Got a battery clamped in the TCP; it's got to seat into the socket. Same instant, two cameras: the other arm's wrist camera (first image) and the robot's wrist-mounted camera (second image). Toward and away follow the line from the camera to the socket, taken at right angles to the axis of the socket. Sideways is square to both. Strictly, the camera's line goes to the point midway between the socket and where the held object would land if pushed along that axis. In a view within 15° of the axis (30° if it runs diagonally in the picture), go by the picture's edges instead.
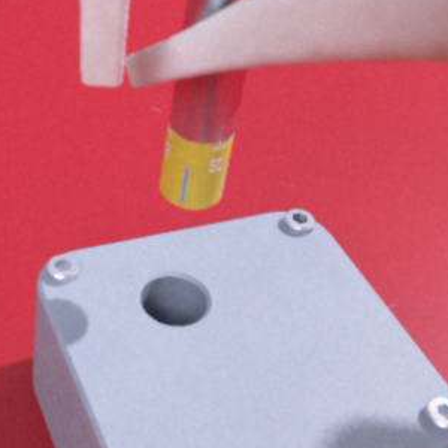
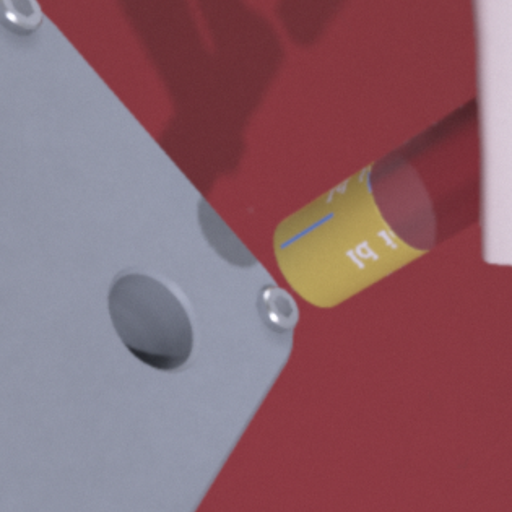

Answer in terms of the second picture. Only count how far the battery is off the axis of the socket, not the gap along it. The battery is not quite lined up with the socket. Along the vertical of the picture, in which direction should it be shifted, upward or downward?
Upward
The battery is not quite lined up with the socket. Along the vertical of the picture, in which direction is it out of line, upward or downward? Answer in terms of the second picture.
Downward
